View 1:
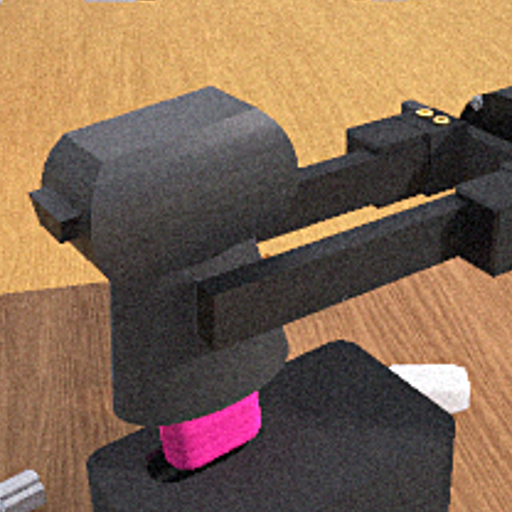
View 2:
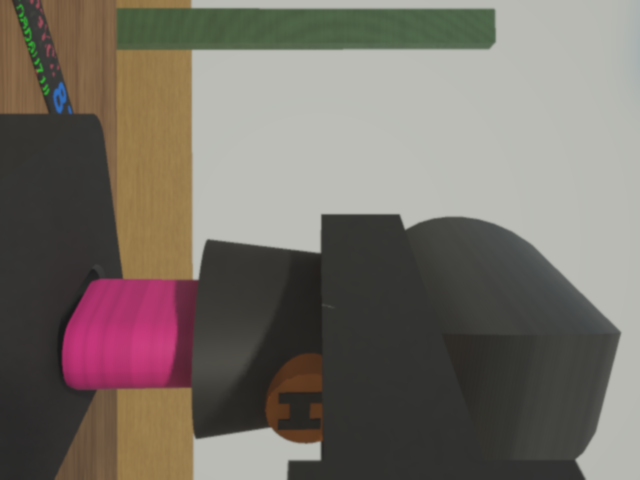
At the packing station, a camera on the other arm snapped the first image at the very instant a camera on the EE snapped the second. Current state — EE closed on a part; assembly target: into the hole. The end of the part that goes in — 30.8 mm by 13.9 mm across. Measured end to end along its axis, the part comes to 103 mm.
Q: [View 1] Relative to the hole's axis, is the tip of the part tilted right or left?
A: right
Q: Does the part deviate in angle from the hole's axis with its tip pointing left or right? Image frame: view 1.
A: right
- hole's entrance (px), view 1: (196, 450)
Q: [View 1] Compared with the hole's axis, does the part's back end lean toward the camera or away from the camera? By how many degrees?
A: away, 1 degree
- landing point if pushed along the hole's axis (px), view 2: (76, 330)
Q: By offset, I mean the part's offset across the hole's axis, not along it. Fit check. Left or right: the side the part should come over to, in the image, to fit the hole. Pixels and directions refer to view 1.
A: Left
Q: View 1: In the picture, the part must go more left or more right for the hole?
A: More left
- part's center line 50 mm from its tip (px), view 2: (324, 329)
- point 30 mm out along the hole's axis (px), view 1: (190, 367)
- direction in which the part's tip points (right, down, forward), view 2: [-1.00, -0.01, -0.10]
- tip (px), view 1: (214, 440)
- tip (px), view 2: (83, 330)
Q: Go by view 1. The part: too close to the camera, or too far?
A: Too far
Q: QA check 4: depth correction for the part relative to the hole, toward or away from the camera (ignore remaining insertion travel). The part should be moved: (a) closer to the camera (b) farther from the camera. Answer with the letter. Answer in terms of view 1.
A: a
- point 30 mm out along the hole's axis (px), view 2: (225, 318)
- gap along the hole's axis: 1.3 mm
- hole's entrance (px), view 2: (85, 319)
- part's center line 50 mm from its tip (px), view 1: (190, 298)
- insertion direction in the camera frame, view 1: [0.02, 0.90, 0.44]
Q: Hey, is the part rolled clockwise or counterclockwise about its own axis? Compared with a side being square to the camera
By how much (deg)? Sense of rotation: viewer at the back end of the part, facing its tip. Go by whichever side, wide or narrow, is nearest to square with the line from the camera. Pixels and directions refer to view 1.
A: counterclockwise, 24 degrees
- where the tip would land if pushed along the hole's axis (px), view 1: (214, 443)
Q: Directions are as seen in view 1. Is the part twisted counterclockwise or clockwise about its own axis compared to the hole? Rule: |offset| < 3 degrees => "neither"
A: neither
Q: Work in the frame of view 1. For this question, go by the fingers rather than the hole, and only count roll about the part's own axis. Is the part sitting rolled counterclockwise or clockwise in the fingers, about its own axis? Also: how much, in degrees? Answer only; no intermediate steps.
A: 0 degrees
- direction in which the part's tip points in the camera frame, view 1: [0.10, 0.89, 0.44]
